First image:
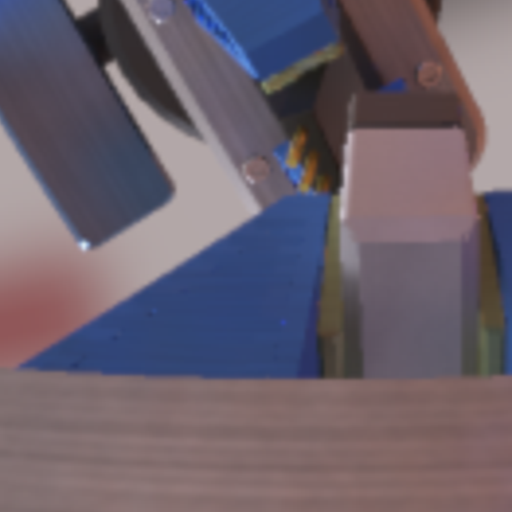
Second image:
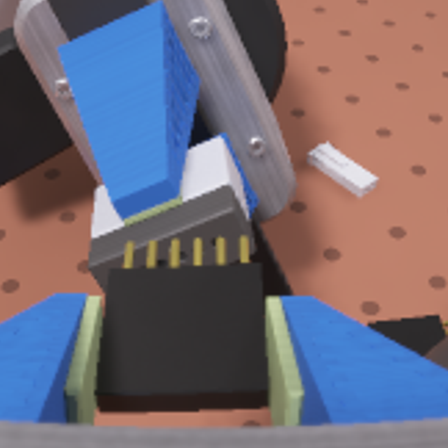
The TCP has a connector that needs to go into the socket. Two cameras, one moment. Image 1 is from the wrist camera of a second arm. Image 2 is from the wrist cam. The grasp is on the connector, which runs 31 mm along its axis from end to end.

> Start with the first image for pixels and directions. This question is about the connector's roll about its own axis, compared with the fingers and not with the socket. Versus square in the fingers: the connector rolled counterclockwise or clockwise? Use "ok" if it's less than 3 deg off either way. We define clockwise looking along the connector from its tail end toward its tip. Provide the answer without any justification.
counterclockwise
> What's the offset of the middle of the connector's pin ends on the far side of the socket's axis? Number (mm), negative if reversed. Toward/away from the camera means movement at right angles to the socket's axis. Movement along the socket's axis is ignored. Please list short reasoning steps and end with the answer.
The first image: tip at [321, 224], socket at [407, 216]
The second image: tip at [186, 242], socket at [171, 261]
Let g be the gap along the axis, d the offset away from the first image's camera, and s the offset to the right in the first image
s ≈ -9.3 mm
In the first image it looks -0.7 mm out along the axis: 0.46 g - 0.88 d - 0.08 s = -0.7
In the second image it looks 2.5 mm across the axis (right is positive): 0.89 d + 0.46 s = 2.5
Solving: g = 11.4 mm, d = 7.6 mm
=> 7.6
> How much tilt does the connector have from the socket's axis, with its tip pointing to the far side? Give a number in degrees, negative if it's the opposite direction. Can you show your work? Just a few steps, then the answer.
Tip at [321, 224]
20 mm back along its center line: [344, 138]
If it were straight, that would be at [330, 153]
The difference has a component of 16.5 px to the near side
At about 6.89 px/mm, that's 16.5 / 6.89 = 2.4 mm
Its tail end leans asin(2.4 / 20) = 7° that way, so its tip points to the far side
=> 7
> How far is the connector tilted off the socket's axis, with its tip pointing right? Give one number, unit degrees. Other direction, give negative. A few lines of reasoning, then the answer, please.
Tip at [321, 224]
20 mm back along its center line: [344, 138]
If it were straight, that would be at [330, 153]
The difference has a component of 13.1 px right
At about 7.58 px/mm, that's 13.1 / 7.58 = 1.7 mm
Its tail end leans asin(1.7 / 20) = 5° that way, so its tip points left
=> -5
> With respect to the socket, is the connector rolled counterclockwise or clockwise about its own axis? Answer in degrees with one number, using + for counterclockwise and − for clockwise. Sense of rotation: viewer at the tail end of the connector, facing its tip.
-20
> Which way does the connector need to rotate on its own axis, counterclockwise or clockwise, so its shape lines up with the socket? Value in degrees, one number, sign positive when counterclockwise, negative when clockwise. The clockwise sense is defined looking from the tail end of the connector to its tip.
20
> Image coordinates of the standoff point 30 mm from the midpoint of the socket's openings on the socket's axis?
[404, 109]
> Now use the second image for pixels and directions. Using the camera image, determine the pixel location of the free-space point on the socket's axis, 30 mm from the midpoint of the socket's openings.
[177, 382]
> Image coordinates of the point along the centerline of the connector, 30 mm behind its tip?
[182, 399]
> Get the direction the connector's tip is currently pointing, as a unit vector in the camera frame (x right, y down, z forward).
[0.01, -0.55, 0.84]
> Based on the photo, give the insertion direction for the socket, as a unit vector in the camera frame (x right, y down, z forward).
[-0.06, -0.43, 0.90]
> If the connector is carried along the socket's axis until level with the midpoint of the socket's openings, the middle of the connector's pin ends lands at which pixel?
[183, 203]
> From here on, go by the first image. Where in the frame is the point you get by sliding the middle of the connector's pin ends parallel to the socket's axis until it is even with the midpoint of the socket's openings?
[315, 273]
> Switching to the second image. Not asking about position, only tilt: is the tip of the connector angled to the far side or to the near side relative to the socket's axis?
near side
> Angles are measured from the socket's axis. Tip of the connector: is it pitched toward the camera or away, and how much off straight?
Toward, 8°
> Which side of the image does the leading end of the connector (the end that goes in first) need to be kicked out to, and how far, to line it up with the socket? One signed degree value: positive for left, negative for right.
4°
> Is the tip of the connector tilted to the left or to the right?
The tip is tilted to the right.
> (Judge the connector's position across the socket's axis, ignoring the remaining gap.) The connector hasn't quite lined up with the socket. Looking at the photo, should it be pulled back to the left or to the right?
It should be pulled back to the left.
